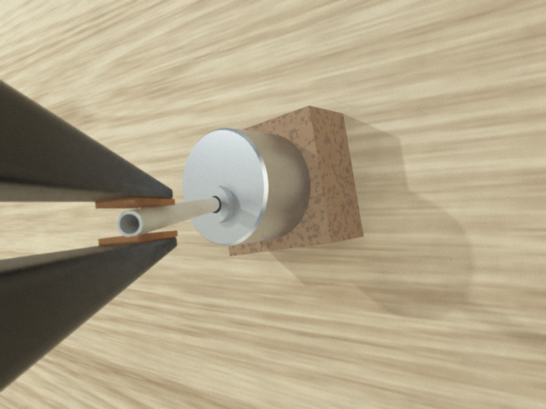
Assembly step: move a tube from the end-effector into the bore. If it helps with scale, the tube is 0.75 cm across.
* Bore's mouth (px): [215, 204]
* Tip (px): [212, 204]
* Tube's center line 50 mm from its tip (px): [187, 210]
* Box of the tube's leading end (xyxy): [205, 197, 219, 211]
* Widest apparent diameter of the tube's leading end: 14 px
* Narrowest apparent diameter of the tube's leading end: 14 px
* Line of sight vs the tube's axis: 12 degrees
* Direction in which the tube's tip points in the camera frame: [0.08, -0.05, 1.00]
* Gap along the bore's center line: 3.6 mm
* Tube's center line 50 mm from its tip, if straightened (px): [128, 208]
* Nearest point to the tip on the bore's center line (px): [210, 204]
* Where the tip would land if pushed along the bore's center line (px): [217, 204]
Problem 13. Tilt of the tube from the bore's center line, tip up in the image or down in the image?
Up
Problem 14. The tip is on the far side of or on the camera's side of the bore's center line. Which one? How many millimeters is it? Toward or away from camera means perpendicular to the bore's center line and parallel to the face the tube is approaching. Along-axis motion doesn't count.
Camera's side, 1.4 mm
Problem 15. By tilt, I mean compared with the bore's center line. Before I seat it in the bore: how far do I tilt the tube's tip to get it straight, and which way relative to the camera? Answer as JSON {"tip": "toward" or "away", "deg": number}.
{"tip": "toward", "deg": 34}
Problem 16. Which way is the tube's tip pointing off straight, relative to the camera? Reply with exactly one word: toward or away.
away
